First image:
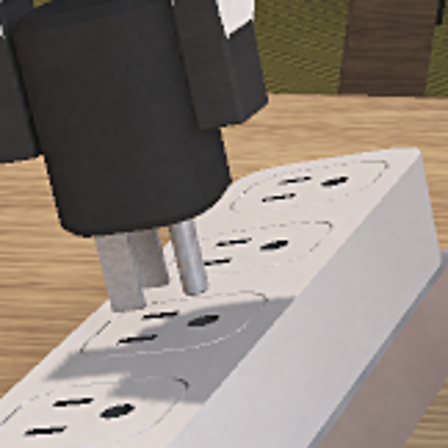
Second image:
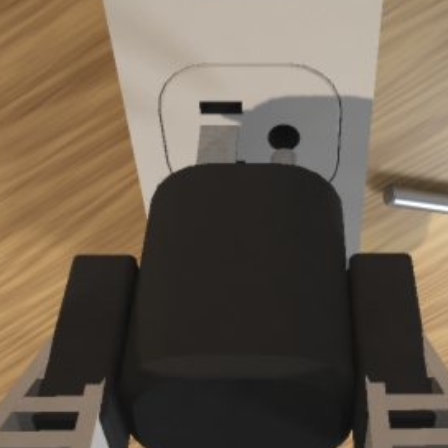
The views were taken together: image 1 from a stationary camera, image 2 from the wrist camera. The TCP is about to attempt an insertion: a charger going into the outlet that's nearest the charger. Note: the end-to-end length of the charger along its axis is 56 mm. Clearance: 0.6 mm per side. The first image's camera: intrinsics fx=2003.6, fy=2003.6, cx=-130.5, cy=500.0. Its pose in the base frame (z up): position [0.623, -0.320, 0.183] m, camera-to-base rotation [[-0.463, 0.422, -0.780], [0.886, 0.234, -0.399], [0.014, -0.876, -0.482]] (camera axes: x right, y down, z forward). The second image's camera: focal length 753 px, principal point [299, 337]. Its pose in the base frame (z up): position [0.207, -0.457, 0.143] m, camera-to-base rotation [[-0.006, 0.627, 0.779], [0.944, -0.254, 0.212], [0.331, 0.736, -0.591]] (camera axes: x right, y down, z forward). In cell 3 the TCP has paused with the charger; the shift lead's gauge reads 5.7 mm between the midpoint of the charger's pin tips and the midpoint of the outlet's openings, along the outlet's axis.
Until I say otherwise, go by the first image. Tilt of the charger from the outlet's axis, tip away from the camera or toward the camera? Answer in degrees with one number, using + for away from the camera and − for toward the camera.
0

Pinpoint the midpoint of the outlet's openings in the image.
[173, 324]

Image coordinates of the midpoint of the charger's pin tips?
[167, 295]

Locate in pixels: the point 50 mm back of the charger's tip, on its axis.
[104, 31]

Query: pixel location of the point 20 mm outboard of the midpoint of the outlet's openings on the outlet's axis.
[149, 222]

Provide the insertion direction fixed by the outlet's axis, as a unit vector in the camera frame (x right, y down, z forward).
[0.27, 0.90, 0.33]

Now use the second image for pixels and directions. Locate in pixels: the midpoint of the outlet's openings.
[251, 138]

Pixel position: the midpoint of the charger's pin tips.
[251, 157]

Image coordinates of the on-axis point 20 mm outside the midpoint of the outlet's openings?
[248, 211]

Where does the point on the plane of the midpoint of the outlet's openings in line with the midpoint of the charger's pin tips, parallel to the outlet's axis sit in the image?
[252, 138]

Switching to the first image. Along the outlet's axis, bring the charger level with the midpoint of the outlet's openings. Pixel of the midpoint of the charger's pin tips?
[174, 324]

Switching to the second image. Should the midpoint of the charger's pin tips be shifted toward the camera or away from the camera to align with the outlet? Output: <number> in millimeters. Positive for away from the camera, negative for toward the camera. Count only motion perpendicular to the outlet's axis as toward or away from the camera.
0

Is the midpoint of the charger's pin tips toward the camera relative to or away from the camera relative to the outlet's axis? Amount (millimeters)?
0 mm
